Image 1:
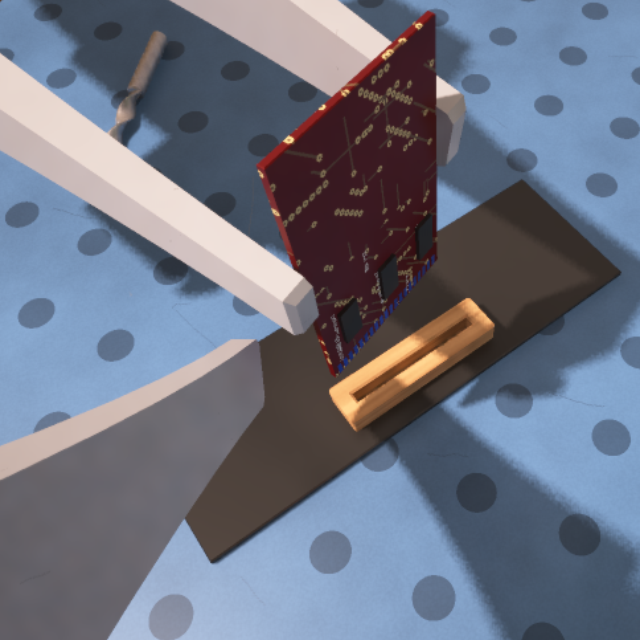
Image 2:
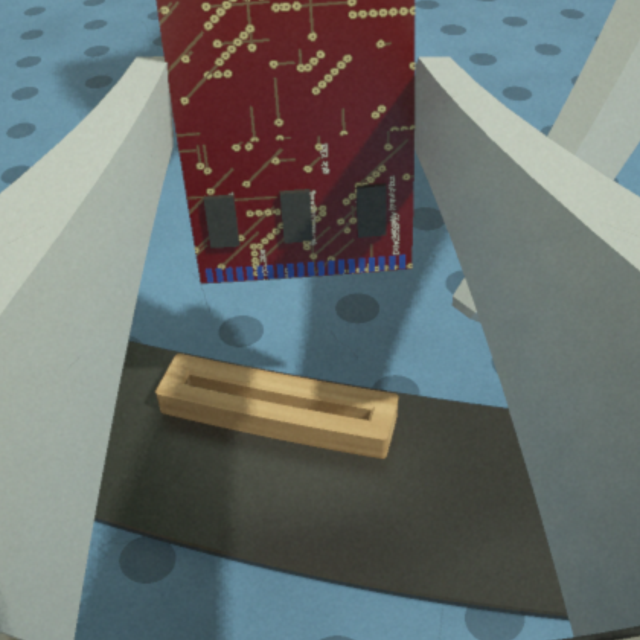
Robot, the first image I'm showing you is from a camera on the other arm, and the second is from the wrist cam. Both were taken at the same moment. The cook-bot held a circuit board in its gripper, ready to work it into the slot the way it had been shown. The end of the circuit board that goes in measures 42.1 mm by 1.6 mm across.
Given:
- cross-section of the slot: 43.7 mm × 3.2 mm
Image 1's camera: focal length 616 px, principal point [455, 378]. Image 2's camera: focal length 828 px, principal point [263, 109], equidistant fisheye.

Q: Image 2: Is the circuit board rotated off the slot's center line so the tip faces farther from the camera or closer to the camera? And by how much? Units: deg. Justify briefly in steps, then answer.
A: If it were straight, the circuit board would be seen about 49° from end-on
It's seen about 49° from end-on
Its back end leans 49 - 49 = 0°
=> 0°

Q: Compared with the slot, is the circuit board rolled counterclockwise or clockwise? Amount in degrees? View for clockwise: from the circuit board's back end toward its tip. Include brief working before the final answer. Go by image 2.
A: Across its tip, its midline runs from [201, 282] to [410, 267]
Matched to the slot, that would run from [208, 261] to [409, 288]
So it's rolled about 18° counterclockwise
=> counterclockwise, 18°

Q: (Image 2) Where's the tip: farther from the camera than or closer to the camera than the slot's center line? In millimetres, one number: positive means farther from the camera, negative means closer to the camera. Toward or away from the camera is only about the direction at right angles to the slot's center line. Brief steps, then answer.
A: Image 2: tip at [306, 275], slot at [275, 395]
Image 1: tip at [386, 314], slot at [413, 357]
Let g be the gap along the axis, d the offset away from image 2's camera, and s the offset to the right in image 2
s ≈ 8.0 mm
In image 2 it looks 23.3 mm out along the axis: 0.65 g + 0.76 d - 0.02 s = 23.3
In image 1 it looks 11.4 mm out along the axis: 0.46 g - 0.58 d - 0.67 s = 11.4
Solving: g = 36.3 mm, d = -0.1 mm
=> -0.1
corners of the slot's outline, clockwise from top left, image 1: [351, 393], [466, 316], [472, 323], [357, 401]
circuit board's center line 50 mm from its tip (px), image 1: [365, 165]
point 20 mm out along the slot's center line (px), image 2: [270, 334]
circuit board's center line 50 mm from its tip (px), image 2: [289, 45]
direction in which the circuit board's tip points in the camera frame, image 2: [0.08, 0.87, 0.48]
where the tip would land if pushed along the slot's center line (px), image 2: [310, 394]
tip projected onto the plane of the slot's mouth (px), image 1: [398, 376]

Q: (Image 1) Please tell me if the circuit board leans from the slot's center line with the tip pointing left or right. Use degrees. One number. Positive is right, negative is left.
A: -1

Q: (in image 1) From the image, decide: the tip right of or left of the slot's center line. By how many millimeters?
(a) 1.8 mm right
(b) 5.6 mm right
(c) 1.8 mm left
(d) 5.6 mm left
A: d

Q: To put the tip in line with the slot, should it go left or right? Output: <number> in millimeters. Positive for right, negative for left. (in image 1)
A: 5.6

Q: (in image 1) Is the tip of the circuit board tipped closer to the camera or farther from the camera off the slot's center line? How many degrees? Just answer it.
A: closer, 1°
